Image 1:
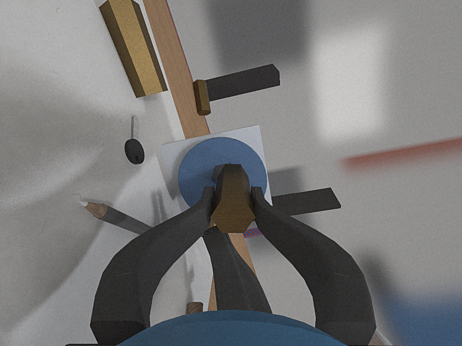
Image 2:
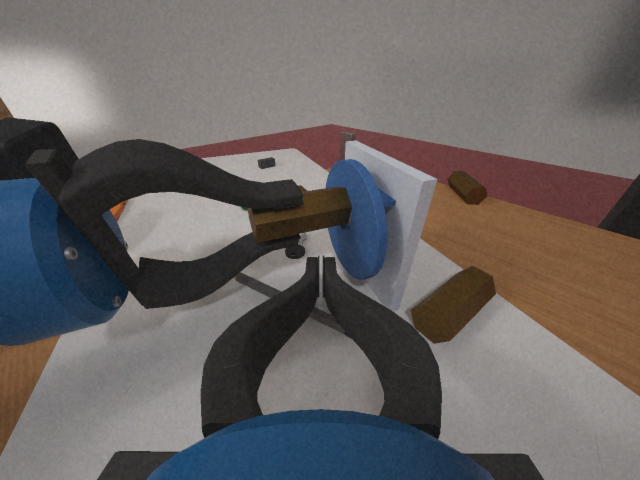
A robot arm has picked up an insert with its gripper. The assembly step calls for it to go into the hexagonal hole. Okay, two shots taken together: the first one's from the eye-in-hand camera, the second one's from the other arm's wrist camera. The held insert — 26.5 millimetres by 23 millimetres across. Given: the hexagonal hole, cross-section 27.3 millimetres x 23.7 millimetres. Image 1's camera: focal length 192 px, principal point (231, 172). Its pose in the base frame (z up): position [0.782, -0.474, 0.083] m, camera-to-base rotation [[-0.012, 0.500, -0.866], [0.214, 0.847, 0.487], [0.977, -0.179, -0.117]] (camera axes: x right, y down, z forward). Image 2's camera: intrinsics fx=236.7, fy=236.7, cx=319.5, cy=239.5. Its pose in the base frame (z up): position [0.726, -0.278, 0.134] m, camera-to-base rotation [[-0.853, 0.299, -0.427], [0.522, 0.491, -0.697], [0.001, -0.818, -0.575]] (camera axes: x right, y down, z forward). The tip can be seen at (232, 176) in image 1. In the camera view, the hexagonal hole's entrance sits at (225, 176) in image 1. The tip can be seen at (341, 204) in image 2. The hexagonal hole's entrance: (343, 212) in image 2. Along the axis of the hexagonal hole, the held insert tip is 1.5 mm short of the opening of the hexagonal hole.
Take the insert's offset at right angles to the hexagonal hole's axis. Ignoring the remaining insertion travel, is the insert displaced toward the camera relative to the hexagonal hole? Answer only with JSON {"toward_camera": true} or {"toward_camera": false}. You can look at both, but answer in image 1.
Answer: {"toward_camera": true}

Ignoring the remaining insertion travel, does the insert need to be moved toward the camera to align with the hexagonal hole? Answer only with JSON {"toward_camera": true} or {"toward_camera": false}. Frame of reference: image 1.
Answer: {"toward_camera": false}
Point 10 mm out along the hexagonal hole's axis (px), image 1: (224, 181)
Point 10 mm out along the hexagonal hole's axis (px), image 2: (329, 215)

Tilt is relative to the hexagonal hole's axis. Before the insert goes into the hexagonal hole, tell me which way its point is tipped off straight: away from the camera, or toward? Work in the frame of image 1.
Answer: Toward

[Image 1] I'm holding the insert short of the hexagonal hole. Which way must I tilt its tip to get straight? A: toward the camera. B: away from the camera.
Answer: B

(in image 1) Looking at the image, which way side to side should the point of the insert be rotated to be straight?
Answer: Right
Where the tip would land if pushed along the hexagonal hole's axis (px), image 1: (233, 176)
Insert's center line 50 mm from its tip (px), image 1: (232, 209)
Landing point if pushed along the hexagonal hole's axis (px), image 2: (343, 204)
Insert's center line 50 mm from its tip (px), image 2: (266, 218)

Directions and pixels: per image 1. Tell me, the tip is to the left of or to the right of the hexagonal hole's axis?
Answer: Right

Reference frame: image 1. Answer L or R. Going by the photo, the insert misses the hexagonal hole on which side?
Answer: R
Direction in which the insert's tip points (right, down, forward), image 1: [0.00, -0.39, 0.92]

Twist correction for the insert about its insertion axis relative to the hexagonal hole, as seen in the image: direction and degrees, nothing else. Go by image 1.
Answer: counterclockwise 11°
